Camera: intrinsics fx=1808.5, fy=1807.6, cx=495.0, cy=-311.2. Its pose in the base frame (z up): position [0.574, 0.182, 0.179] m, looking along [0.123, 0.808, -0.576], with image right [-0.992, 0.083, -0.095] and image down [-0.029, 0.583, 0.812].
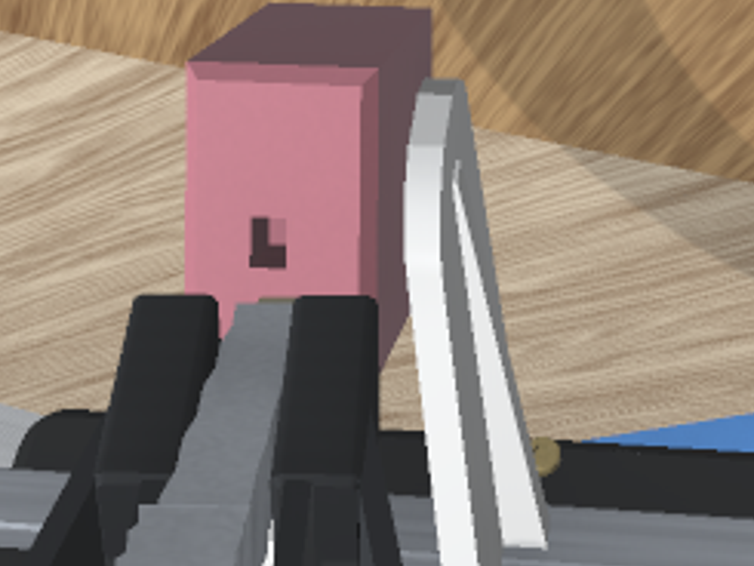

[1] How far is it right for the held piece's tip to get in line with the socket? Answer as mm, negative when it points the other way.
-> -6.2

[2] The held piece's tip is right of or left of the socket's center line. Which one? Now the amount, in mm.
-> right, 6.2 mm

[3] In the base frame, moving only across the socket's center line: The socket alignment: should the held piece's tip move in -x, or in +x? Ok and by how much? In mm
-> +x, 6.2 mm

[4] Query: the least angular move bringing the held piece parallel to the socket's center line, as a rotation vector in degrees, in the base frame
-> [0, 4, 6]

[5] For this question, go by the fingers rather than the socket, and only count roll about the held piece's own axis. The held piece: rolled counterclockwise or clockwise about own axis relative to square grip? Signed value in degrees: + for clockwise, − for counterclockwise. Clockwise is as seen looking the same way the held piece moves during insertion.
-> 0

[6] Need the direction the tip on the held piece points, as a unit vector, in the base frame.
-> [0.13, 0.81, -0.58]

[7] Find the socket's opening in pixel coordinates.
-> (268, 242)

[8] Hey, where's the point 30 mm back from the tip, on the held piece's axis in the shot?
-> (228, 486)

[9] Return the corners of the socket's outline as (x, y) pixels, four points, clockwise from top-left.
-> (250, 216), (286, 218), (286, 269), (249, 267)

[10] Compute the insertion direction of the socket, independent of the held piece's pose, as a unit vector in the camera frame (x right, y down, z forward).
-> [0.12, 0.00, 0.99]

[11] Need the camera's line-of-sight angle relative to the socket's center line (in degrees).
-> 22°

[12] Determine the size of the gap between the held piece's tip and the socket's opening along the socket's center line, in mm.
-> 20.4 mm

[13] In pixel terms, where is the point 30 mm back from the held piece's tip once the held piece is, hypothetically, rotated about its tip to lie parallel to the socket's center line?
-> (166, 485)

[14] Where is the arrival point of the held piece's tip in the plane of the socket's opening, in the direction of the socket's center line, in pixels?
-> (334, 241)
